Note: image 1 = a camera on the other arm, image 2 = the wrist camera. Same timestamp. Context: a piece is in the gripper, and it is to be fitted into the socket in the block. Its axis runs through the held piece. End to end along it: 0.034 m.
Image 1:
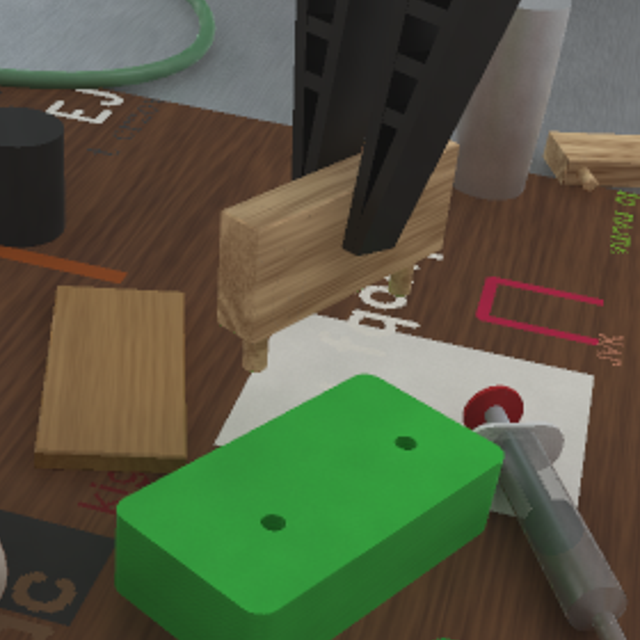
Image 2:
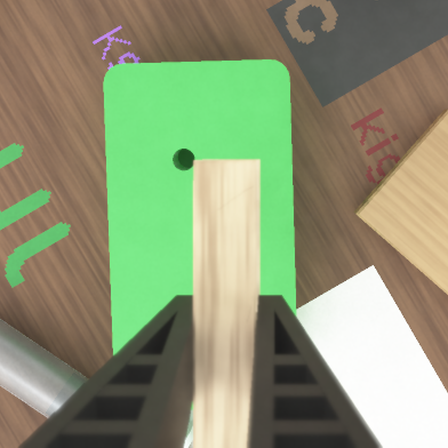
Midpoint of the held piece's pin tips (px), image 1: [329, 328]
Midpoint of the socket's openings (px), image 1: [342, 480]
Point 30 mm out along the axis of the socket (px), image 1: [362, 363]
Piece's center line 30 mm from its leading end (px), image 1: [344, 196]
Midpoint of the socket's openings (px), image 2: [186, 251]
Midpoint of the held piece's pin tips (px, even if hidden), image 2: [236, 299]
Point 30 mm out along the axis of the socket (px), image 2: [169, 278]
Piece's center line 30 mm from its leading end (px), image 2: [226, 334]
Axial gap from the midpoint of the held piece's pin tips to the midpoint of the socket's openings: 30.0 mm
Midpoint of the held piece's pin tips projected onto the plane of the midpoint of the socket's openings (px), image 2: [242, 269]
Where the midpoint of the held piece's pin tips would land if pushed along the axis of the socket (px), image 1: [312, 444]
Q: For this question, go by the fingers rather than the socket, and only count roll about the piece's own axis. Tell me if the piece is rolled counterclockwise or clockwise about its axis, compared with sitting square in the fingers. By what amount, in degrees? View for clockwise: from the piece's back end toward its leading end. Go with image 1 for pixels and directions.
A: 0°
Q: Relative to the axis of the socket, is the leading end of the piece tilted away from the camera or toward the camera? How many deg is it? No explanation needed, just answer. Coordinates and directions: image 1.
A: Away, 2°
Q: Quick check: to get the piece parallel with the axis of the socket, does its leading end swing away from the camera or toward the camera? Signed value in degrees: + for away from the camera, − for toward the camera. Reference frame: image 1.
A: -2
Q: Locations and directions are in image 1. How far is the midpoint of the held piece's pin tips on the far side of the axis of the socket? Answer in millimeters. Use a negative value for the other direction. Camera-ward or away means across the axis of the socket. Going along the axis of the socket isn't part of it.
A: 11.4
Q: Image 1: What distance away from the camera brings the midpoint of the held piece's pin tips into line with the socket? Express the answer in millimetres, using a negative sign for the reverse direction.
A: -11.4
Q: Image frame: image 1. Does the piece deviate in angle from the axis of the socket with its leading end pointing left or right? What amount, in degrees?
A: Right, 2°
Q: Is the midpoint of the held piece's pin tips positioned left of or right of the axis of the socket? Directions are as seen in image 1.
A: Left
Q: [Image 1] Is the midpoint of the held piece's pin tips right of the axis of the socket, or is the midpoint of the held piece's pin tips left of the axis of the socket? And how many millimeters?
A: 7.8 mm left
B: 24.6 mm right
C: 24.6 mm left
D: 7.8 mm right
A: A
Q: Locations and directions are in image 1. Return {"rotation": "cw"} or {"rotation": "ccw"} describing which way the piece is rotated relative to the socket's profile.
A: {"rotation": "cw"}
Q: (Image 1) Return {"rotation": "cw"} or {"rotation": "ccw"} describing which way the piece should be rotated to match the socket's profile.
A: {"rotation": "ccw"}
